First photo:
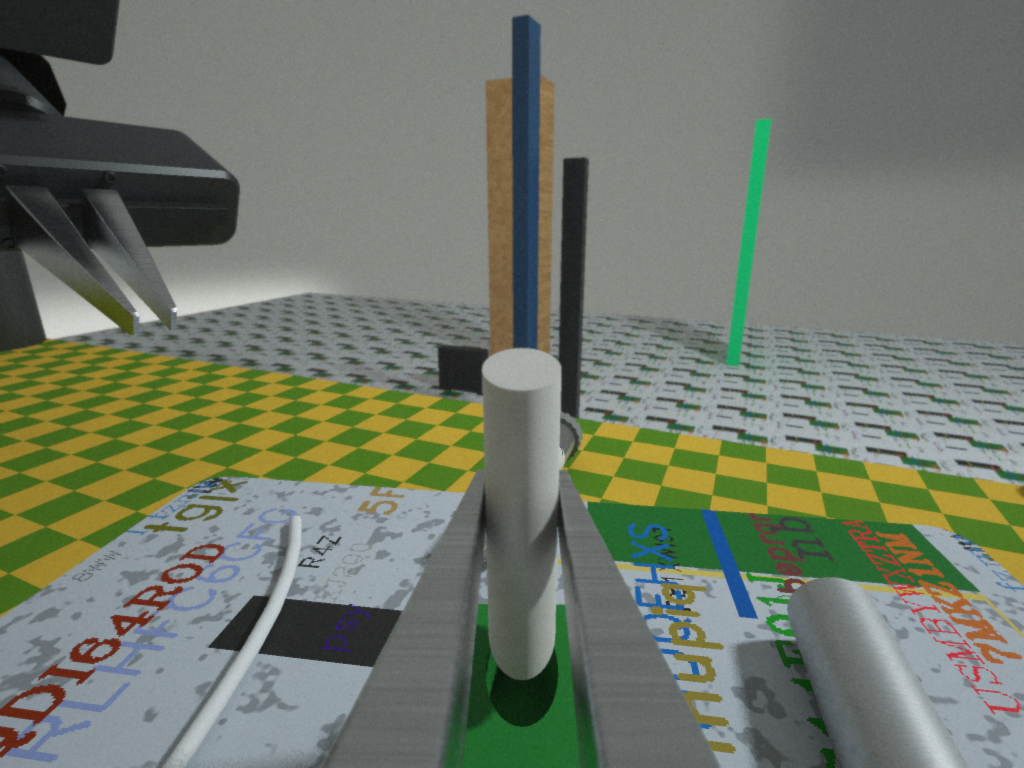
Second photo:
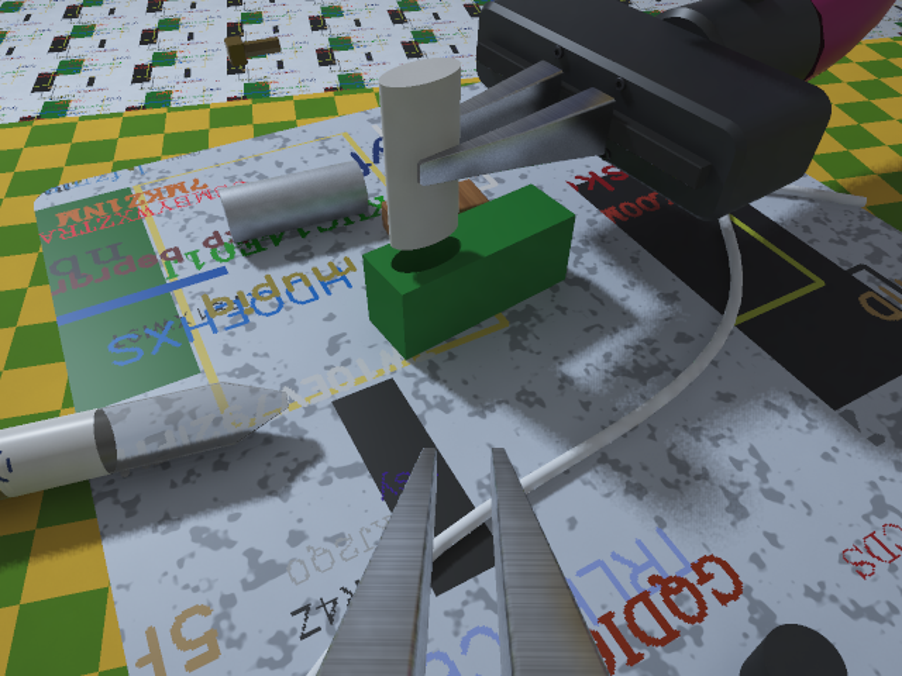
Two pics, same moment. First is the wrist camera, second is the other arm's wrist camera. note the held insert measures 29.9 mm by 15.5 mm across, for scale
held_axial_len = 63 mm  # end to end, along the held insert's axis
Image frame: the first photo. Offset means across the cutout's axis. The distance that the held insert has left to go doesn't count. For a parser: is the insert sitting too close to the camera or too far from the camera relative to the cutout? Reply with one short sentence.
It is too far from the camera.
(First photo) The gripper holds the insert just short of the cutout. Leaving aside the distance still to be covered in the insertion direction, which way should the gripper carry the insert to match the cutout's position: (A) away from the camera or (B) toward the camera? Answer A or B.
B
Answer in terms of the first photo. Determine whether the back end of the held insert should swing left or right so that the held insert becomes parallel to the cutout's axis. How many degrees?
0.1° right
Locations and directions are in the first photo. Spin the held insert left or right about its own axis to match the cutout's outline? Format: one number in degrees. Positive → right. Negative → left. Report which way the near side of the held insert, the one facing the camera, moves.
0.0
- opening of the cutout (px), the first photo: (521, 666)
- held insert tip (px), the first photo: (521, 627)
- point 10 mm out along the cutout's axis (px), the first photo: (522, 632)
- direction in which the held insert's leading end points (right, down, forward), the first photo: [0.01, 0.95, 0.31]
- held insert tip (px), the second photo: (424, 232)
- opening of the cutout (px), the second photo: (426, 253)
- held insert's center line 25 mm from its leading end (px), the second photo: (423, 176)
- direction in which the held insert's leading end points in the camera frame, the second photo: [-0.01, 0.70, 0.72]
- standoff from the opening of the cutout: 10.8 mm
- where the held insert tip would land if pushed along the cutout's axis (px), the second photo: (425, 254)
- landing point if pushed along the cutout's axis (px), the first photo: (521, 663)
